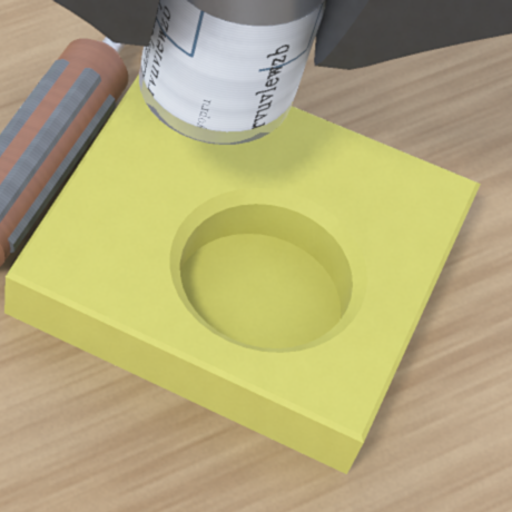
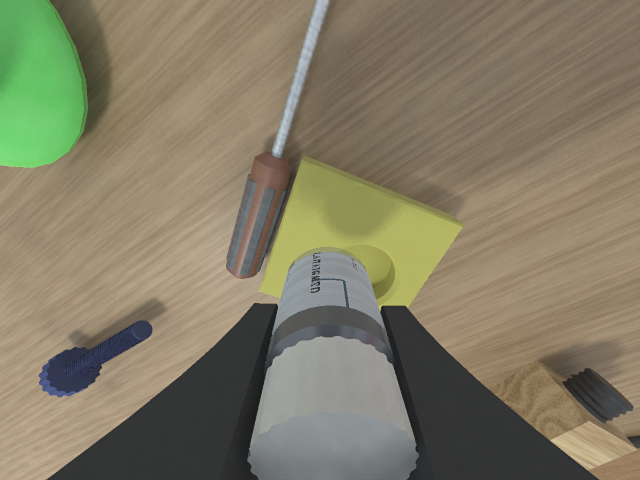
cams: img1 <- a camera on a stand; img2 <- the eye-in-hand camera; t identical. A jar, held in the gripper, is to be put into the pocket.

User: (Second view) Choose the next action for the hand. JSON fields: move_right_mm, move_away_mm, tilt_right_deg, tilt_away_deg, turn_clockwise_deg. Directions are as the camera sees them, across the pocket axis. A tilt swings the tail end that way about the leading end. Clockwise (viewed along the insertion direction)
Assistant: {"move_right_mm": 11.8, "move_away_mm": 16.9, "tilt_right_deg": -2, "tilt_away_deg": 1, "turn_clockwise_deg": 0}
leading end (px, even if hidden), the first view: (213, 93)
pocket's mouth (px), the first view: (268, 267)
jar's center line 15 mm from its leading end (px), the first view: (231, 26)
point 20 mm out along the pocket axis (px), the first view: (290, 196)
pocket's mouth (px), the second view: (360, 278)
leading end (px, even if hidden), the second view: (327, 280)
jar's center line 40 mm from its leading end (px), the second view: (331, 414)
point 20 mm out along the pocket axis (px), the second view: (366, 310)
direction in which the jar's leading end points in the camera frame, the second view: [-0.01, -0.43, 0.90]
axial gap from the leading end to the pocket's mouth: 24.8 mm
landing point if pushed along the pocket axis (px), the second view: (328, 245)
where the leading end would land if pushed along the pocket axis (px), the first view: (193, 186)
